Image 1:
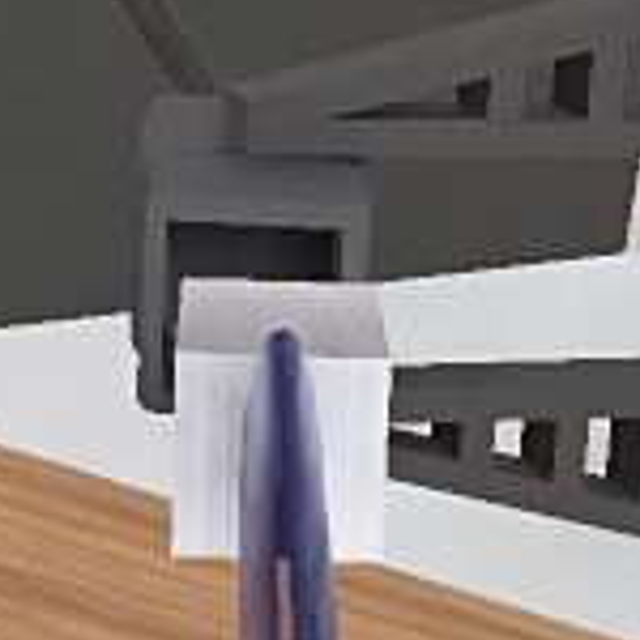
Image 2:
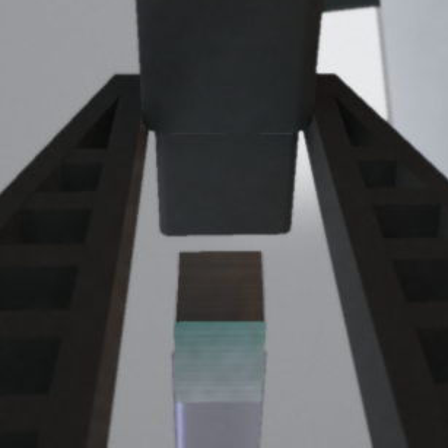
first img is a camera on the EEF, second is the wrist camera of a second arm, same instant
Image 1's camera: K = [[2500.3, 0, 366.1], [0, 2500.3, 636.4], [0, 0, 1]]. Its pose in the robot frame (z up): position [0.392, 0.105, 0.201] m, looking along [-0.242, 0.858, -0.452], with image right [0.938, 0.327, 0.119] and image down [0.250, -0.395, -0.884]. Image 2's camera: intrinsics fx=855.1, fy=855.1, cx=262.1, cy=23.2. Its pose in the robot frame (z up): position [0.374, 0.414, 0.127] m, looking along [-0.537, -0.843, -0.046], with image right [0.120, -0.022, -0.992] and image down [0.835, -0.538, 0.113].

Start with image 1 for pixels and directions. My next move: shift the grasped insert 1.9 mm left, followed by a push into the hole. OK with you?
Yes. It's already straight, so go ahead.
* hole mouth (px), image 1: x=251, y=311
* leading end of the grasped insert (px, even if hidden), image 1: x=276, y=372
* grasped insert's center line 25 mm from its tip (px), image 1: x=280, y=472
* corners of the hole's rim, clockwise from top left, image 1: x=166, y=219, x=344, y=229, x=333, y=400, x=160, y=391
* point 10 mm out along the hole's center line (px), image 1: x=251, y=341
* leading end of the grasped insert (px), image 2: x=220, y=285
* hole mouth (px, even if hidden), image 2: x=224, y=188
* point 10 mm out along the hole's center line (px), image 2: x=223, y=232
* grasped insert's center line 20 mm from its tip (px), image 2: x=219, y=356
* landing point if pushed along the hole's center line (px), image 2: x=221, y=197
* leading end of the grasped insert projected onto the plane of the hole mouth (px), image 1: x=273, y=306
